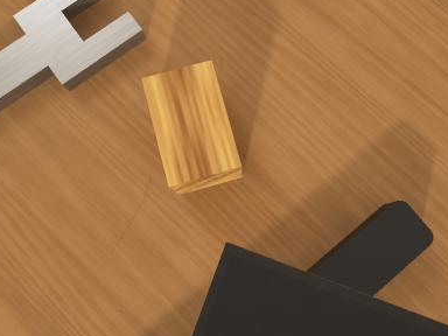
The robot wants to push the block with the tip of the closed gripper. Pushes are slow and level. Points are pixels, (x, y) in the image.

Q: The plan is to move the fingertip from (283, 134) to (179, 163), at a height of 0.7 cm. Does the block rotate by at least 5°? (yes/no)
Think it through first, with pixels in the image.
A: In the image, it goes mostly left.
The center of mass is at (194, 130). Projected to the push's height, it's at (196, 135).
The push's line passes below the center of mass.
Pushing left, below the center of mass, turns it clockwise.
Answer: yes
